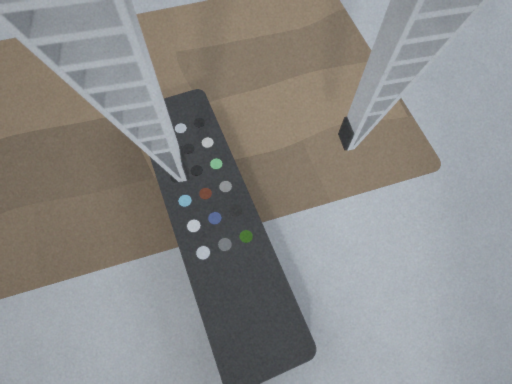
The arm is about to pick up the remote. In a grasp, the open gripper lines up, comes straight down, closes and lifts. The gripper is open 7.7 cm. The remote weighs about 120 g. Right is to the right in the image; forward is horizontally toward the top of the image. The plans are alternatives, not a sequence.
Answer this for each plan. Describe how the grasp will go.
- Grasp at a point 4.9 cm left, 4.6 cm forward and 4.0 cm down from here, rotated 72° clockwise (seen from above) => A finger hits the remote on the way in.
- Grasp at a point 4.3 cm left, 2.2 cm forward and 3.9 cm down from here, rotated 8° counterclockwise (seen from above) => It's held firmly, and lifts cleanly.
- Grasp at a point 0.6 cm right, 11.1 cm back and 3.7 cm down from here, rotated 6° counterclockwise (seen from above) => The fingers miss it, and close on air.
